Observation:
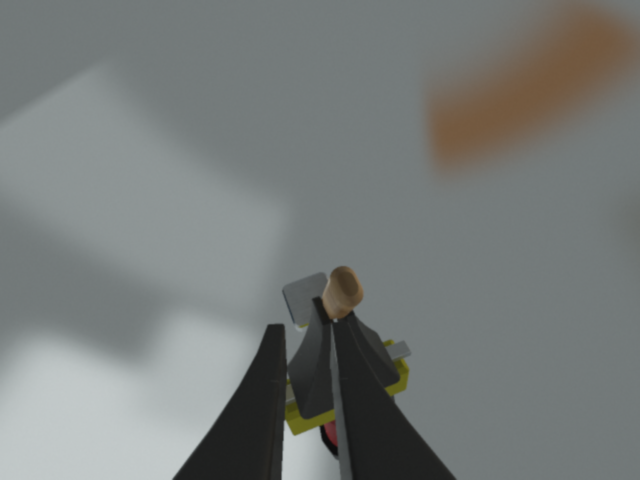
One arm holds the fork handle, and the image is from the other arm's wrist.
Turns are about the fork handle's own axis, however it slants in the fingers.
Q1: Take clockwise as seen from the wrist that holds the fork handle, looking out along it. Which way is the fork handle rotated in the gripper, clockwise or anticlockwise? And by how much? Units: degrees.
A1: Clockwise, 4.8°
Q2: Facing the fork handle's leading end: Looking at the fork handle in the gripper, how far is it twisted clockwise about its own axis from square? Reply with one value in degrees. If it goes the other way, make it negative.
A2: -4.8
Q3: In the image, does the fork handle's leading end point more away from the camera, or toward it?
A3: Toward
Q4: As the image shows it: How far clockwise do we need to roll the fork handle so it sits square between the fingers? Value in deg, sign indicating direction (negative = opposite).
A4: +4.8
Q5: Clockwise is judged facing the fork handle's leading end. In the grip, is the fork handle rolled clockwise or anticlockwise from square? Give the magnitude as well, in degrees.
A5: Anticlockwise, 4.8°
